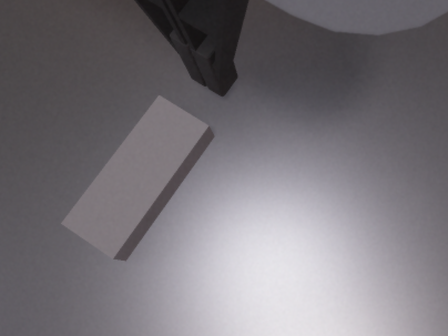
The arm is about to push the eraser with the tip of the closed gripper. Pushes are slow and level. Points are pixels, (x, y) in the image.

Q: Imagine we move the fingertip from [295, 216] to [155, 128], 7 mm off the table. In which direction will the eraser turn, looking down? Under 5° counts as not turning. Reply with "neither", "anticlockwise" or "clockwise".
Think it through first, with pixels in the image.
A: In the image, it goes mostly left.
The center of mass is at [142, 177].
The push's line passes above the center of mass.
Pushing left, above the center of mass, turns it counterclockwise.
Answer: anticlockwise
